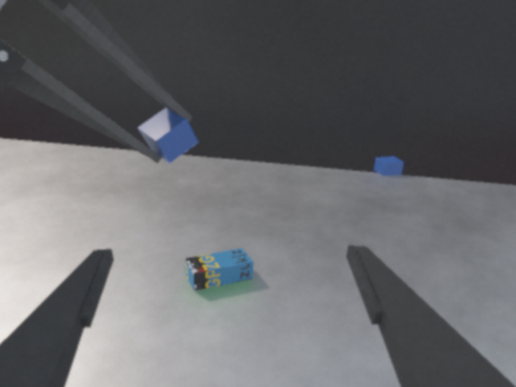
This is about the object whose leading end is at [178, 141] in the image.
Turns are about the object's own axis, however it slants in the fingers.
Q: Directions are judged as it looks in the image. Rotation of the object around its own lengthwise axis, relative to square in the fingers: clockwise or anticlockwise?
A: Clockwise
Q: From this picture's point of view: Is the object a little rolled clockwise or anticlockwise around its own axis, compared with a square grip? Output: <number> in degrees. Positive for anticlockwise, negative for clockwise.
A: -20
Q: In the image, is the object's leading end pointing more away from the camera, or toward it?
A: Toward
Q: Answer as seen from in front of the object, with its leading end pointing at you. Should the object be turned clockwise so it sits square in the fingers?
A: No
